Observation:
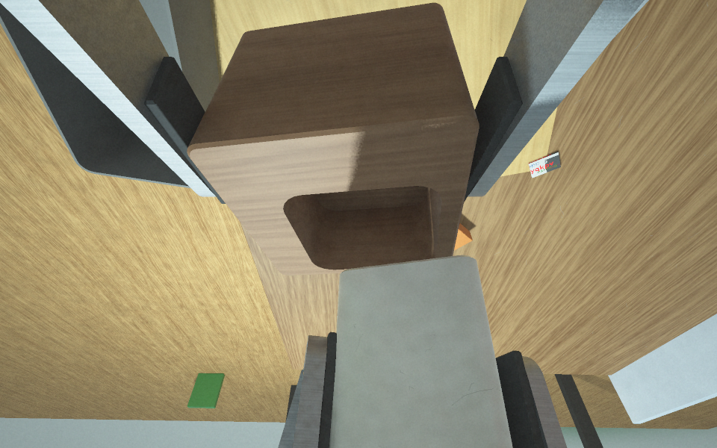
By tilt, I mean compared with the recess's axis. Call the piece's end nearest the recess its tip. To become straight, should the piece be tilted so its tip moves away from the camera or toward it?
It should be tilted so its tip moves away from the camera.
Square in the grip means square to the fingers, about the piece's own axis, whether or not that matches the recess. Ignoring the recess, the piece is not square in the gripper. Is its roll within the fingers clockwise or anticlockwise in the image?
Anticlockwise
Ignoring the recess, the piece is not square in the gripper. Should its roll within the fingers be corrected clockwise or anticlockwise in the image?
Clockwise
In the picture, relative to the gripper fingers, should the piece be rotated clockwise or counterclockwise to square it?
It should be rotated clockwise.
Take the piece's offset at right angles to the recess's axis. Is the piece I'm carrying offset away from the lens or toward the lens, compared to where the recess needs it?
It's offset away from the lens.
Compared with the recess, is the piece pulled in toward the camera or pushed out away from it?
Pushed out
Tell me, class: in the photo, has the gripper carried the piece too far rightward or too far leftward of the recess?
It has carried it too far rightward.
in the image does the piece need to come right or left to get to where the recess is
left
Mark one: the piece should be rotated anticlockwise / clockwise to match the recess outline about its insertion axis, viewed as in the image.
clockwise
